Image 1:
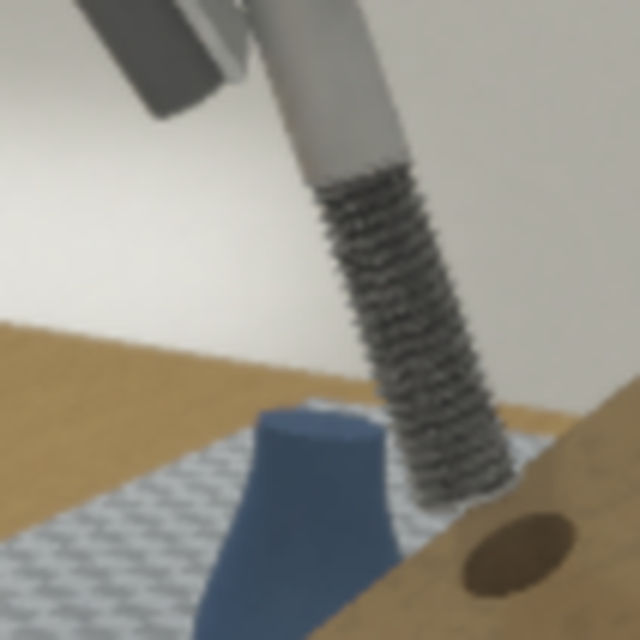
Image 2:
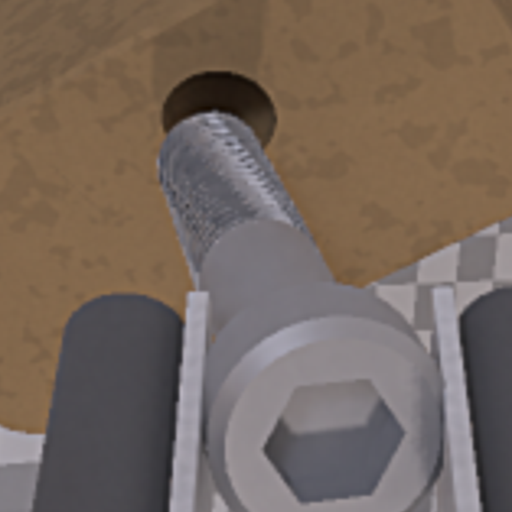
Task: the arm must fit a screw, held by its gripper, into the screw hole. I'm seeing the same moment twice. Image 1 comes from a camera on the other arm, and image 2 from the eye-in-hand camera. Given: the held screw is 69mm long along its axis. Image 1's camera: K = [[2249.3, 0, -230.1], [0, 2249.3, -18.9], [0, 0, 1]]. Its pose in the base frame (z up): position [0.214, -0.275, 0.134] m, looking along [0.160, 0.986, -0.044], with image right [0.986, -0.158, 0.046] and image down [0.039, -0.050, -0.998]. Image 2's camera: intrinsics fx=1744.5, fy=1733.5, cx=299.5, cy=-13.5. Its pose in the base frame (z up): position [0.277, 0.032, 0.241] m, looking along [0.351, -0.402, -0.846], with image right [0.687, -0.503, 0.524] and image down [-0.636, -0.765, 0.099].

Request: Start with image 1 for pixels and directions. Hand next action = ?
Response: Swing the screw's tail end 15 degrees left and 13 degrees to the near side, pivoting on its tip. Move the screw 0.8 mm right. Then push it straight in.

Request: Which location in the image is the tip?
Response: (468, 494)

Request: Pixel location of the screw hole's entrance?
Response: (517, 554)

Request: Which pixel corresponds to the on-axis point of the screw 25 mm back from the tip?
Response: (390, 267)

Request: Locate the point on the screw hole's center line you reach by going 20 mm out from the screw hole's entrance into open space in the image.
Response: (418, 406)

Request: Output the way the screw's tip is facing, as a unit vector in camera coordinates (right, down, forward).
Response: [0.31, 0.95, -0.04]

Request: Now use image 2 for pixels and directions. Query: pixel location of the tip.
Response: (208, 161)

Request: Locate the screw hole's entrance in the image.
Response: (219, 119)

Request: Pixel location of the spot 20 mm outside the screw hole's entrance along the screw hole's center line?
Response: (211, 223)

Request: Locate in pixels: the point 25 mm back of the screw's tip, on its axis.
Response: (243, 238)

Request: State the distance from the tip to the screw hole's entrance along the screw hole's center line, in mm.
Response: 8.6

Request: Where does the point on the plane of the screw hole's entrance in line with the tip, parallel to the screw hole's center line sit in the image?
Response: (212, 119)

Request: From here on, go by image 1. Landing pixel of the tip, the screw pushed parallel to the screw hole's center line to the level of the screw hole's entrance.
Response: (510, 557)
